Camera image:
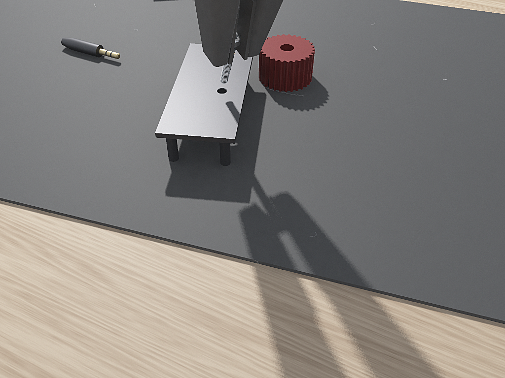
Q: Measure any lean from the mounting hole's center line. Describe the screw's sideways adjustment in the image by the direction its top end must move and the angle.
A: Left, 9°
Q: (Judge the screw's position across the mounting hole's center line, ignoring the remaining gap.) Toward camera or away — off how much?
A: 2 mm toward the camera.
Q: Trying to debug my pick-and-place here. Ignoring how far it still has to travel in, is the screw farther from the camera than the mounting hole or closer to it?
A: Closer
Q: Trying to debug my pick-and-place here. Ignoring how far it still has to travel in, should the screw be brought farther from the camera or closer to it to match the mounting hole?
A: Farther
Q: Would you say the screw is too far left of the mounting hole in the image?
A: No
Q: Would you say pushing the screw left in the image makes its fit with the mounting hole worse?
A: No
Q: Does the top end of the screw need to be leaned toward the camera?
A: No
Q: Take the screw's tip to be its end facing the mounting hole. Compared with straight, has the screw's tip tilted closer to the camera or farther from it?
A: Farther from the camera.
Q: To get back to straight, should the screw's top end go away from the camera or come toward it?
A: Away
